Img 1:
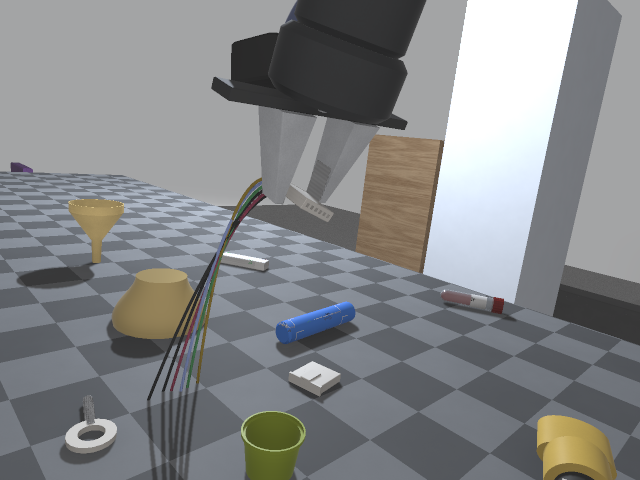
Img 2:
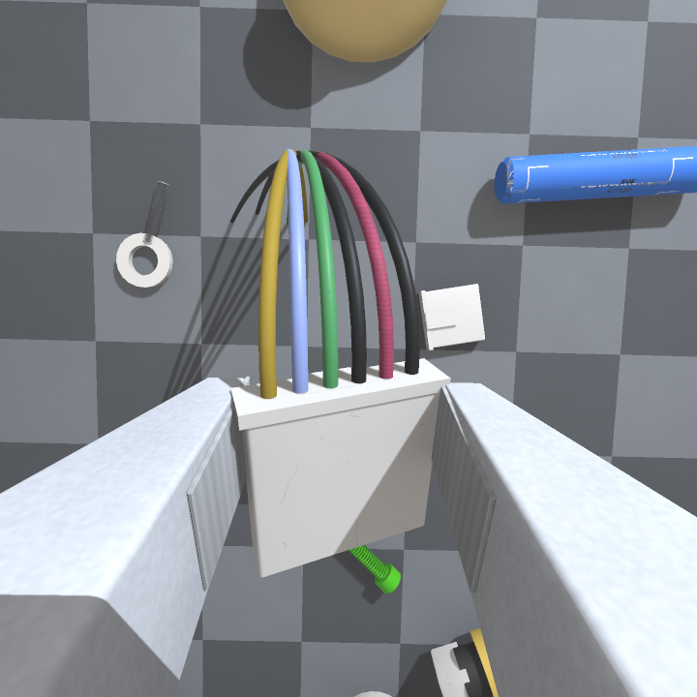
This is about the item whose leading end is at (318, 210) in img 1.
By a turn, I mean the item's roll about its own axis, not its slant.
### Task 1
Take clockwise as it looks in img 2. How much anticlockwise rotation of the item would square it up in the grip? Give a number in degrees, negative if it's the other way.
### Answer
-22

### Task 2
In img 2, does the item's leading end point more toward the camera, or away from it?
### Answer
away

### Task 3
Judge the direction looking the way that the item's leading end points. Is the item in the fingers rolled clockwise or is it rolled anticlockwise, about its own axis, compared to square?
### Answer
anticlockwise

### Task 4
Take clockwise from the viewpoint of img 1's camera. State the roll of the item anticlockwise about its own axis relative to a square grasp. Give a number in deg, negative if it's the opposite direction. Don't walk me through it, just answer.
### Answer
-22
